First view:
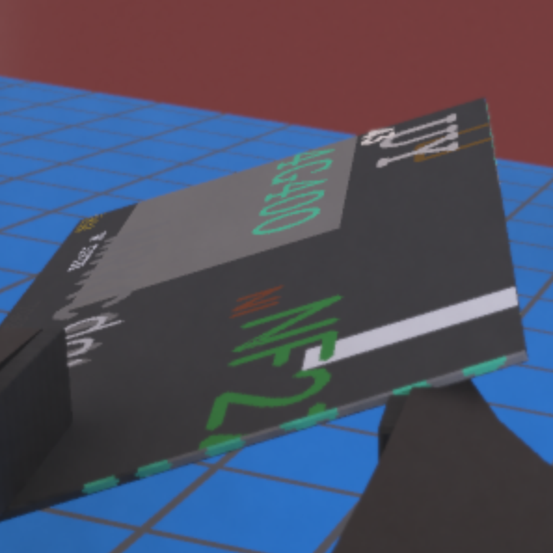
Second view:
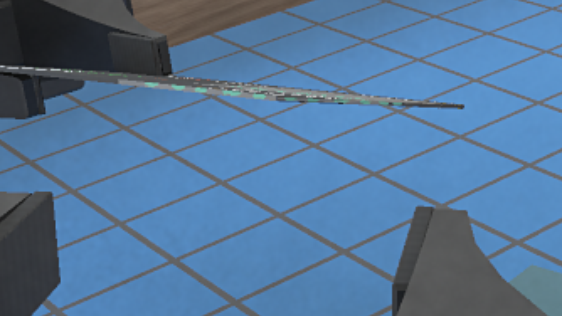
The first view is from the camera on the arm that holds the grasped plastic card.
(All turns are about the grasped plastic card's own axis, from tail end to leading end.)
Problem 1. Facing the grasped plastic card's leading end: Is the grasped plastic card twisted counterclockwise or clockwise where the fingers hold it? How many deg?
18.1° clockwise
